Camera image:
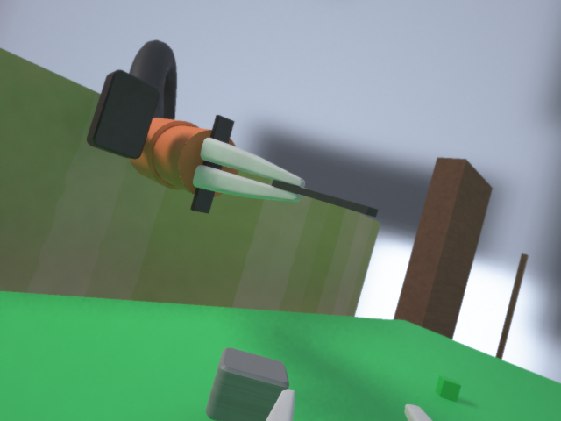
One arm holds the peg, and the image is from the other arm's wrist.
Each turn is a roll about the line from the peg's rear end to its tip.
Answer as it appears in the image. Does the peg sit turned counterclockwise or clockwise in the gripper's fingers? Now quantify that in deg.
0.0°
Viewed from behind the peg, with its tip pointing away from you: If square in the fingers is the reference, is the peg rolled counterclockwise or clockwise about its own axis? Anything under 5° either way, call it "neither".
neither
